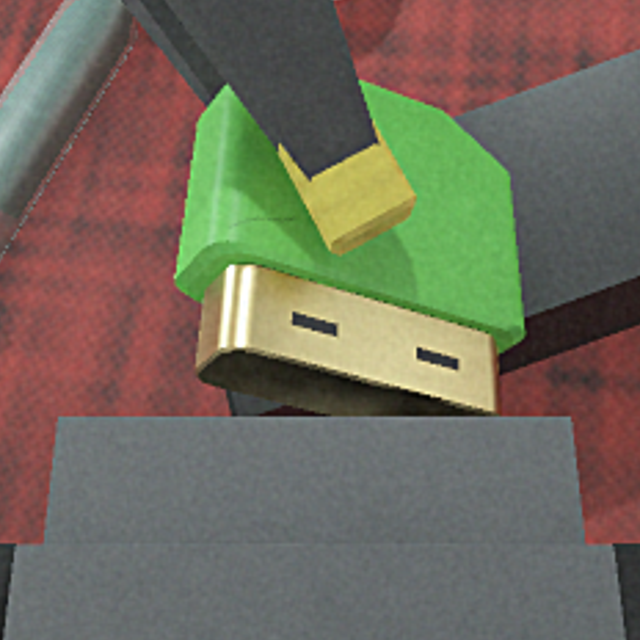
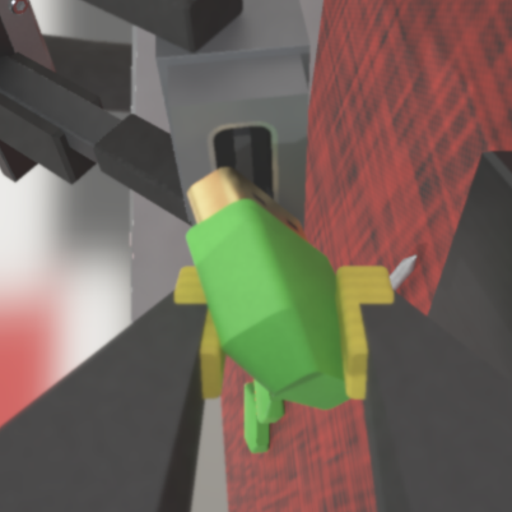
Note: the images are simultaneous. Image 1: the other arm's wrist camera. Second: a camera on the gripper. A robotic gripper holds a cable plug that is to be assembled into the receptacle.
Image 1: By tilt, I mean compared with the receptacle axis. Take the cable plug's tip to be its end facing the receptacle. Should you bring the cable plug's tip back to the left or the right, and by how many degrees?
The right, 2°
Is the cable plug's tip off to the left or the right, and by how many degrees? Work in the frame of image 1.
The left, 2°
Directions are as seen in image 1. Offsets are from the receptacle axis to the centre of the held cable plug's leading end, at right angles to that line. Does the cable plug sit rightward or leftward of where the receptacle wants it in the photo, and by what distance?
Rightward, 3 mm
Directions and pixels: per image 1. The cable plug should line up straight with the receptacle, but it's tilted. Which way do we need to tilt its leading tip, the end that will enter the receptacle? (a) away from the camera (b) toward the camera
a
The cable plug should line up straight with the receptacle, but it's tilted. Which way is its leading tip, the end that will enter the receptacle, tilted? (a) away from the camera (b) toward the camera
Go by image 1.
b
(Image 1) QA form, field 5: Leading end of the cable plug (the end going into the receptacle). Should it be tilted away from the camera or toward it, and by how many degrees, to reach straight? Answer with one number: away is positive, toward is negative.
13°
